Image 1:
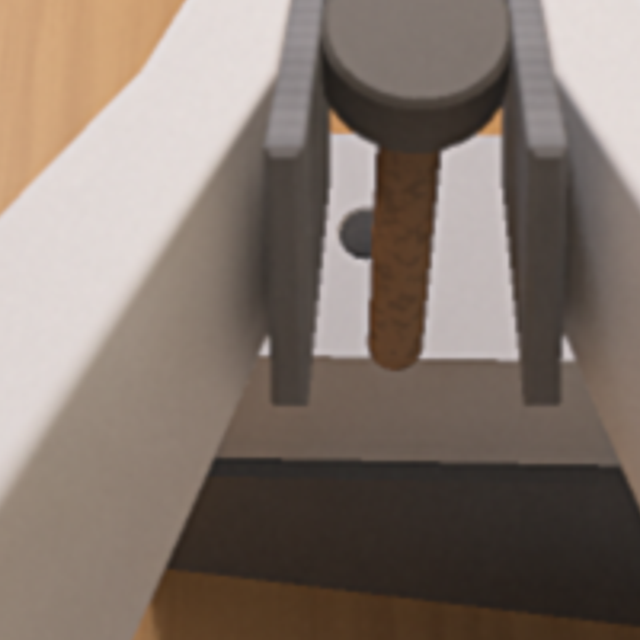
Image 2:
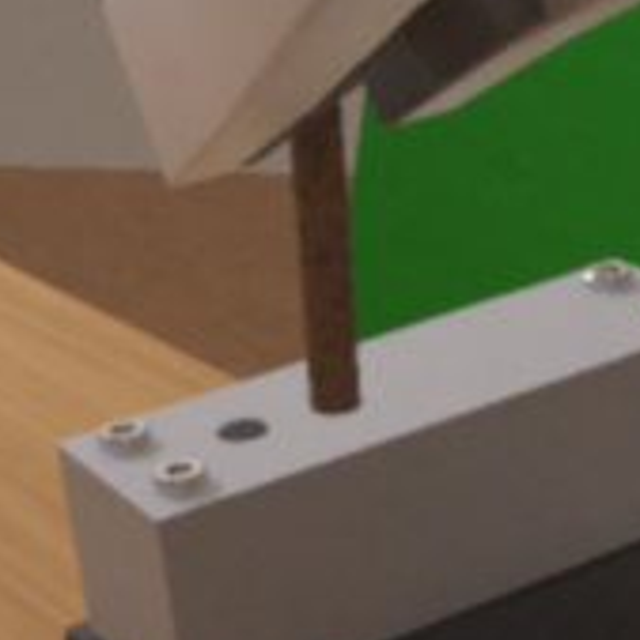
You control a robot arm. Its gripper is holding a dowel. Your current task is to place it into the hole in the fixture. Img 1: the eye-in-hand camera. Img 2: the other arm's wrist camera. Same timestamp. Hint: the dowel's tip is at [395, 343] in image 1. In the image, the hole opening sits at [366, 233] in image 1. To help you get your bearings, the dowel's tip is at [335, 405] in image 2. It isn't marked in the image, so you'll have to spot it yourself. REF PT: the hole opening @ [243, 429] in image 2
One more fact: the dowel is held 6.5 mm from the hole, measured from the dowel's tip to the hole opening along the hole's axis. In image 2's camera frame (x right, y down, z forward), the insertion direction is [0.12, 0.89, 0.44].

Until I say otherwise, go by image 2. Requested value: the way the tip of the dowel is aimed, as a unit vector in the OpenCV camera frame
[0.08, 0.90, 0.42]
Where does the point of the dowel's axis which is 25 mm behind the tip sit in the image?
[317, 156]
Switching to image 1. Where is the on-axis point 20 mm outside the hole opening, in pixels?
[361, 117]
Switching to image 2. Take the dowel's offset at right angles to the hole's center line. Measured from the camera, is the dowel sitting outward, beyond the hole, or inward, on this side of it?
Inward
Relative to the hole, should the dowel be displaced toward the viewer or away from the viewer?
Away from the viewer
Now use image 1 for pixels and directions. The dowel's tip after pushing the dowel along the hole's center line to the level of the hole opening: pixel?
[396, 376]
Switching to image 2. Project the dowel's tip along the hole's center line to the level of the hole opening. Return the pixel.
[342, 464]
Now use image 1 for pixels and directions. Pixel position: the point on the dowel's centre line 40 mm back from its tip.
[414, 77]
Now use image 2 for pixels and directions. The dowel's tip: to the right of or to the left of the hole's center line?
Right
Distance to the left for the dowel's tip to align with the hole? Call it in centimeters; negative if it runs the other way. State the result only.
0.95
